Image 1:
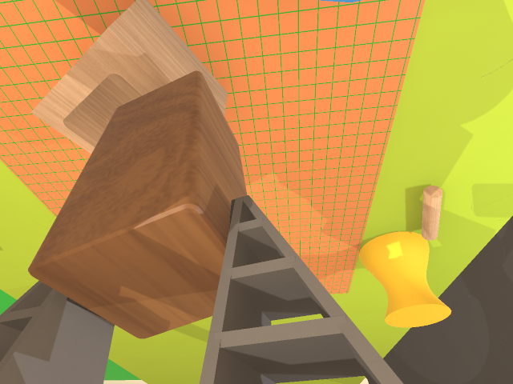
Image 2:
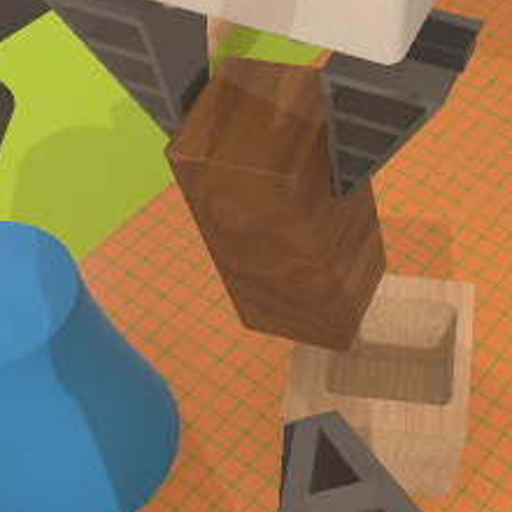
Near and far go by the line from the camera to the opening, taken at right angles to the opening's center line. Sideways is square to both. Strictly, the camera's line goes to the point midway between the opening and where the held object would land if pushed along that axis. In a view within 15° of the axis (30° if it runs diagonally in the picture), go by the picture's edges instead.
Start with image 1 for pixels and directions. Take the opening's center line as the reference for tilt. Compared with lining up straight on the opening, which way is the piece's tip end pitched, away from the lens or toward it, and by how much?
Away from the lens, 10°
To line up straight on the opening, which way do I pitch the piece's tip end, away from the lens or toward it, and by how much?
Toward the lens, 10°
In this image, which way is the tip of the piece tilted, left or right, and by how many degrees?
Left, 3 degrees
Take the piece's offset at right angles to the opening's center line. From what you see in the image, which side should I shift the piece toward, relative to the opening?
The left
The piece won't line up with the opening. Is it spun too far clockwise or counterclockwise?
It's spun 15° too far clockwise.
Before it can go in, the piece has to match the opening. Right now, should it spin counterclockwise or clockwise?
counterclockwise
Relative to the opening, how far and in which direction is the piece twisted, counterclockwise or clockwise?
It's twisted 15° clockwise.
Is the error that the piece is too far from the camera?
No
